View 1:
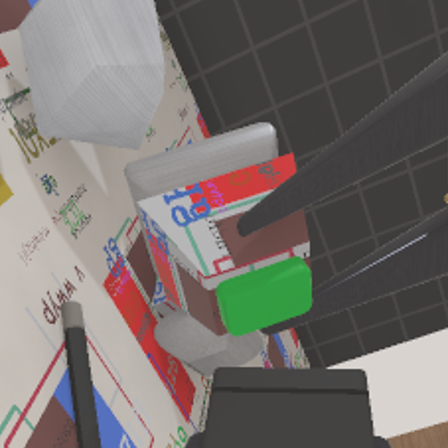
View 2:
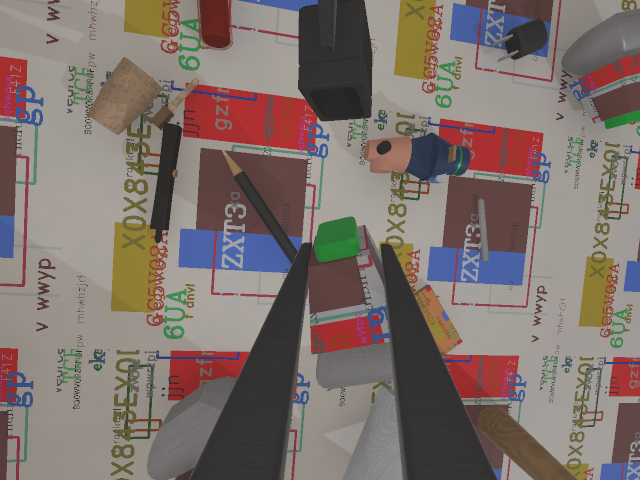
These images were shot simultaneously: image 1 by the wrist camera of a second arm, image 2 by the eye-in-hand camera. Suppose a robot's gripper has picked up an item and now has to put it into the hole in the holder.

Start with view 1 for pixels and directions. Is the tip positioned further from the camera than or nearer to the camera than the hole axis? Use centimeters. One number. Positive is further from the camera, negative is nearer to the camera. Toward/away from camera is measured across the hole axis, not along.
0.25

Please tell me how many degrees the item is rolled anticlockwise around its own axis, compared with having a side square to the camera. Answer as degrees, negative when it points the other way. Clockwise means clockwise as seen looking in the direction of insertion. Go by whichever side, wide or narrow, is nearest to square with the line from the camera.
17.1

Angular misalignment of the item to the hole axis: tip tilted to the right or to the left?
right

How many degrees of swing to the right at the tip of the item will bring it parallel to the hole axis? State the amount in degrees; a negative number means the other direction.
-23.9

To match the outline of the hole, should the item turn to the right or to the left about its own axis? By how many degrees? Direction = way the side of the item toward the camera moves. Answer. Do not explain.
7.1° right

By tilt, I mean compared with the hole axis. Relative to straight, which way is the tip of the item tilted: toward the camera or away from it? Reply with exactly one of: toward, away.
away

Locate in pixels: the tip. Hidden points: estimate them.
[270, 304]

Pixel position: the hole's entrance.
[289, 407]

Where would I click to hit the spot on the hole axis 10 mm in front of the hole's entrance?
[289, 384]

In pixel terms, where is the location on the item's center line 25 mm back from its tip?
[244, 261]

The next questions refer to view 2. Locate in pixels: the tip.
[335, 230]

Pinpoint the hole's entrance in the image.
[338, 104]

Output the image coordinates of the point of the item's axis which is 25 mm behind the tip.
[347, 275]

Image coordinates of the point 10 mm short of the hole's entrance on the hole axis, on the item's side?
[338, 127]

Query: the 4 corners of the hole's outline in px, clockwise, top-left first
[306, 90], [355, 86], [364, 116], [325, 119]

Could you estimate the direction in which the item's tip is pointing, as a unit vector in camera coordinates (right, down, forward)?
[-0.26, -0.89, -0.37]

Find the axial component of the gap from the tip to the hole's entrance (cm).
5.59

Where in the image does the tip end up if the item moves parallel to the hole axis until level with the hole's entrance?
[336, 111]

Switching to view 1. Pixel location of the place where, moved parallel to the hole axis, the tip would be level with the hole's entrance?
[262, 413]

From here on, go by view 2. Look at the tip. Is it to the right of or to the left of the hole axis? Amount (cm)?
0.08 cm left

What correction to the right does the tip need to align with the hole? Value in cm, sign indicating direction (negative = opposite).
0.08
